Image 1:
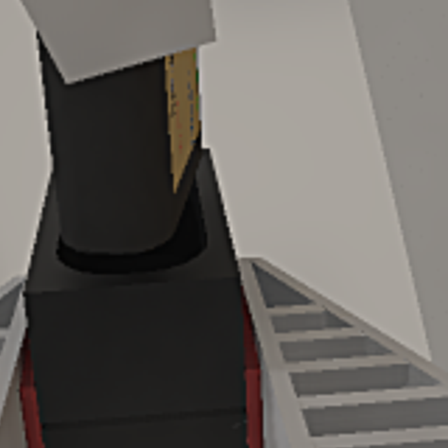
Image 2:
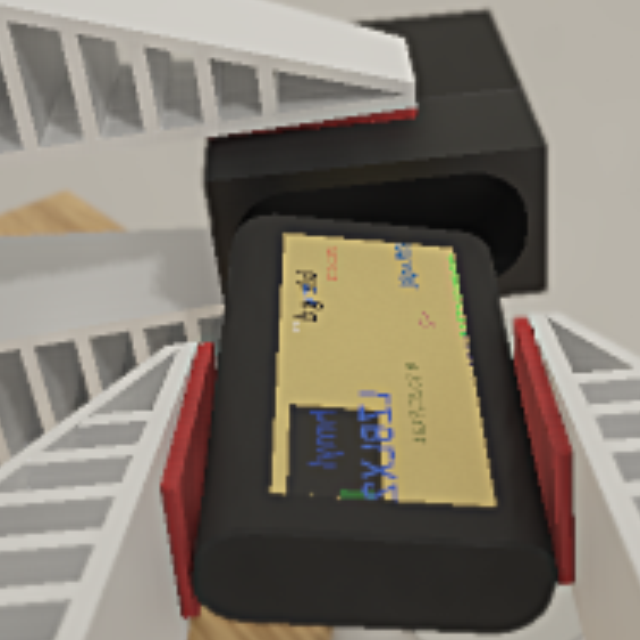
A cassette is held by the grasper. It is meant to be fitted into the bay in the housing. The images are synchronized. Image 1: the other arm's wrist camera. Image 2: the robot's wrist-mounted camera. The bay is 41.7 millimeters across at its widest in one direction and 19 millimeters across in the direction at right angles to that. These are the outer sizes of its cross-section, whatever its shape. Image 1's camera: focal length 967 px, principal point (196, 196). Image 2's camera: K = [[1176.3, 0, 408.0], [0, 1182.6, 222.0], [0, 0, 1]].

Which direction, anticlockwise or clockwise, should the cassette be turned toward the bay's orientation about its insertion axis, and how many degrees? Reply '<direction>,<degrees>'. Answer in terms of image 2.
anticlockwise,12
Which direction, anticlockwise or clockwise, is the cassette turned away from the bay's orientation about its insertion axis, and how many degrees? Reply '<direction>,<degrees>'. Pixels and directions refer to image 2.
clockwise,12
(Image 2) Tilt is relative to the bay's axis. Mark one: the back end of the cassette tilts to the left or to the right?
left
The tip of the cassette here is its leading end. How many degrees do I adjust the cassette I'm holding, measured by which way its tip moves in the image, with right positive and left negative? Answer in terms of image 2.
-2°
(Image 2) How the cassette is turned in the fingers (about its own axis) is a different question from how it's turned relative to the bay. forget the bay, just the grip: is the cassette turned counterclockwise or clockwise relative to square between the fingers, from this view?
clockwise
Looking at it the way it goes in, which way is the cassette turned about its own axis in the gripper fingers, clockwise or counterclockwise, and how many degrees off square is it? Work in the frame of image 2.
12° clockwise
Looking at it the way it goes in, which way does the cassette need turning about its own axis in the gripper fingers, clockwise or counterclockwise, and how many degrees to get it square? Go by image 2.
12° counterclockwise
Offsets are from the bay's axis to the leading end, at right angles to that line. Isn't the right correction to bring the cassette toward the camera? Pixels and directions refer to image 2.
Yes
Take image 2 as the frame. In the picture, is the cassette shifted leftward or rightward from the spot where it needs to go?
It's shifted leftward.
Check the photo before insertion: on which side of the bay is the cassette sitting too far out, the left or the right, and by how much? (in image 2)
The left, 3.4 mm
